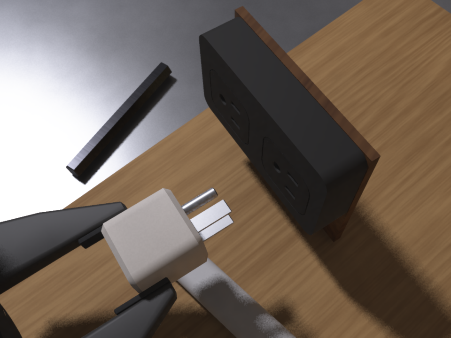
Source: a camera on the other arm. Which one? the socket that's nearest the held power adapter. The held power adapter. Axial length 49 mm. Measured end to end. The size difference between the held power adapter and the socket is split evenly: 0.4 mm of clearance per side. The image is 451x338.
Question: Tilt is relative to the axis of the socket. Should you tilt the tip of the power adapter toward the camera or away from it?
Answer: away
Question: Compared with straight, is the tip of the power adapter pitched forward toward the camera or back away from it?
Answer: The tip is pitched forward toward the camera.
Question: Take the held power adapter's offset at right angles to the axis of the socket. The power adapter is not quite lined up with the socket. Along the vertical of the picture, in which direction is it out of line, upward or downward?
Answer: Upward
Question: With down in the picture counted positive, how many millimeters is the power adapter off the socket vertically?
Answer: -4.2 mm
